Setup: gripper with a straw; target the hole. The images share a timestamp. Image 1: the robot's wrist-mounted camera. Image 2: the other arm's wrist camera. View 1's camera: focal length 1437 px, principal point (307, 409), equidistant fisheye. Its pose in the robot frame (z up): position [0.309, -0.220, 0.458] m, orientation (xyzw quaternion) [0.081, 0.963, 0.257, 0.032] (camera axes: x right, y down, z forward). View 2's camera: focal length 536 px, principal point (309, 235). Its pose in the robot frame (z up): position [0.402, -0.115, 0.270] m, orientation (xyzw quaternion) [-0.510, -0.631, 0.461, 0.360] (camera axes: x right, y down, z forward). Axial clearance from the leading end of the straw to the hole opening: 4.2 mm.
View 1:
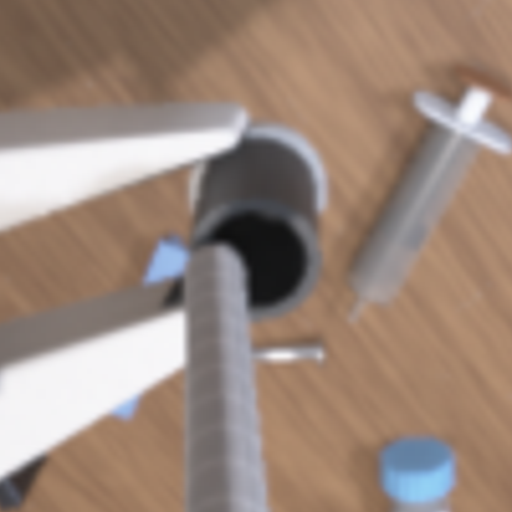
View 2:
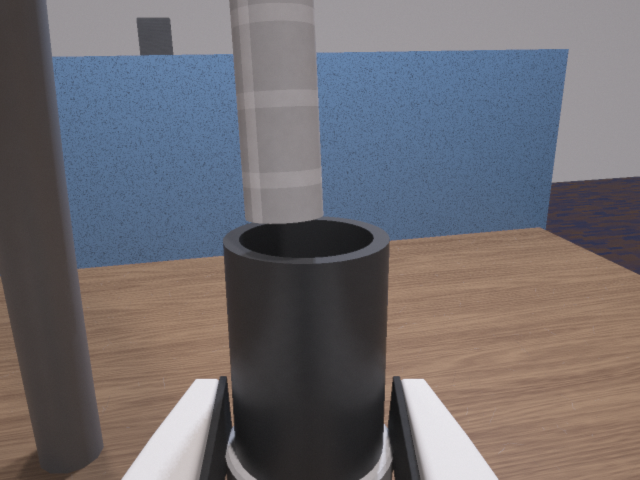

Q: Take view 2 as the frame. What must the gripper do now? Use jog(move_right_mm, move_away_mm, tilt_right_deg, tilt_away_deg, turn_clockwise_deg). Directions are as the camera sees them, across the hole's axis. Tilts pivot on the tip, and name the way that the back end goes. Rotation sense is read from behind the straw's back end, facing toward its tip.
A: jog(2.7, 5.8, 2, -5, 0)
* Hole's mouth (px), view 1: (254, 261)
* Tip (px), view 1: (213, 272)
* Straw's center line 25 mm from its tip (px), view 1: (216, 332)
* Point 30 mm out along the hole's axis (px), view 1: (250, 345)
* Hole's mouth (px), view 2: (306, 236)
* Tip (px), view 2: (284, 216)
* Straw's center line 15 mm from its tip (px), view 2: (276, 84)
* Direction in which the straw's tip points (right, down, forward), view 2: [0.05, 0.98, 0.20]
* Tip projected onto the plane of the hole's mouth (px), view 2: (285, 250)
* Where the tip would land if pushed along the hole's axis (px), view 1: (214, 261)
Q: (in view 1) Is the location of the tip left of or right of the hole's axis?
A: Left
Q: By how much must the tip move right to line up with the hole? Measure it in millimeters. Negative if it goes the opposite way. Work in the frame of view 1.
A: 6.4
